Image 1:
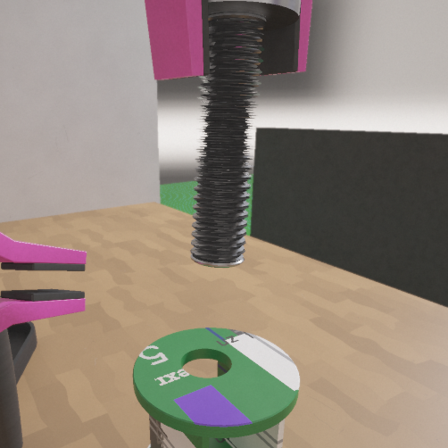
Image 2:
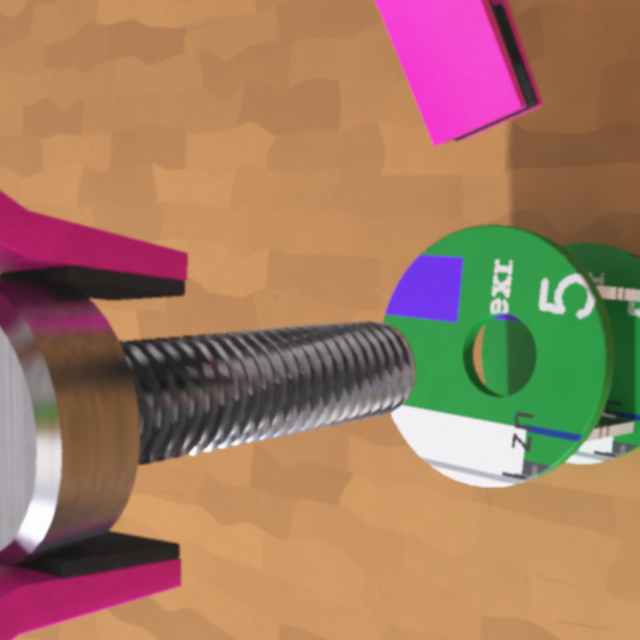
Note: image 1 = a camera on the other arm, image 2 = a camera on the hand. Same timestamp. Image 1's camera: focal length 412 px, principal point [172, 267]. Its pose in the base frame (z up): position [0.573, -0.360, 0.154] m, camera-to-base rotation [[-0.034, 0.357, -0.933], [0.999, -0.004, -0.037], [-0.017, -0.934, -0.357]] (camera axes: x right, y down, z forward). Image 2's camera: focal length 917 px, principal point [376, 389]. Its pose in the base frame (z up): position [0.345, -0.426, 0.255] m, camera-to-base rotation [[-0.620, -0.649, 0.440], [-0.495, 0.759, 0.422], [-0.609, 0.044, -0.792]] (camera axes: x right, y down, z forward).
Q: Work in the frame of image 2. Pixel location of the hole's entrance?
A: [498, 355]

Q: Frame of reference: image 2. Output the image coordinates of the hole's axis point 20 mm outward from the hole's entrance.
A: [454, 356]

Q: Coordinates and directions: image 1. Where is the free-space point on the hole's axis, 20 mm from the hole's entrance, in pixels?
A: [206, 318]

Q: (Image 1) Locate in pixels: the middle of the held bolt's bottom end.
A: [216, 259]

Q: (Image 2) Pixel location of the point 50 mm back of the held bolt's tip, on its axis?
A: [197, 393]

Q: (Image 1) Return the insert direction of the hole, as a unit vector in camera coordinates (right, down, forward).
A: [0.02, 0.93, 0.36]

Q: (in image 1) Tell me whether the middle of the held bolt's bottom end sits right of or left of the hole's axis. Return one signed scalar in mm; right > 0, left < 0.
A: 3.4

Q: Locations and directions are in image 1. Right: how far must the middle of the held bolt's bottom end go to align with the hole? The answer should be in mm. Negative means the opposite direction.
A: -3.4

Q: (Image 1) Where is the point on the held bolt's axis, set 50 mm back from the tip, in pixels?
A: [227, 112]

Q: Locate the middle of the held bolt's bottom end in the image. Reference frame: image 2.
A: [379, 367]

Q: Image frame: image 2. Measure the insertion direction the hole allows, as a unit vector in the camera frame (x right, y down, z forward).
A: [0.61, -0.04, 0.79]

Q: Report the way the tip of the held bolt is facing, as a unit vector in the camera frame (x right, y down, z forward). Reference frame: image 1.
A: [-0.03, 0.95, 0.32]

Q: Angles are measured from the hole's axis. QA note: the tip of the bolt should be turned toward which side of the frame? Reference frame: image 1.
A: Right

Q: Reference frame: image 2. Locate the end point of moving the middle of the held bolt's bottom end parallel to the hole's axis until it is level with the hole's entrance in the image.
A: [488, 363]

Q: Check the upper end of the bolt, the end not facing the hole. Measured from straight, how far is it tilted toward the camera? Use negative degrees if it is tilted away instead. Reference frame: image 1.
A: -2°

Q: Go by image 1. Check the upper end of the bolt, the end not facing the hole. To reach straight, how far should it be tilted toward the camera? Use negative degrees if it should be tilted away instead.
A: 2°

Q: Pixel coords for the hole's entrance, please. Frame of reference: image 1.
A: [206, 362]

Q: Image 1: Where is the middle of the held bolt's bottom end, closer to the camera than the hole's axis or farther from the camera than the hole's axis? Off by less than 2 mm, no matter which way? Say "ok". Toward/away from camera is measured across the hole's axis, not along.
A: ok

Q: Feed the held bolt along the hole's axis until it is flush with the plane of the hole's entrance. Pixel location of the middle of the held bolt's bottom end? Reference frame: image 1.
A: [214, 363]

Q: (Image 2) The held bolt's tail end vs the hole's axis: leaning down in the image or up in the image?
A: Down

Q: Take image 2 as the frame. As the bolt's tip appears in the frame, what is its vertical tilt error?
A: Tip tilted up

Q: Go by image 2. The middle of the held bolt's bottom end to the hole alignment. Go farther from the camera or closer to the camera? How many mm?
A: Closer, 2.9 mm

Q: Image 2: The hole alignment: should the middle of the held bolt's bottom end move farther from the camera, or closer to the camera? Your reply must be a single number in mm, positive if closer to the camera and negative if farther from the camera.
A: 2.9
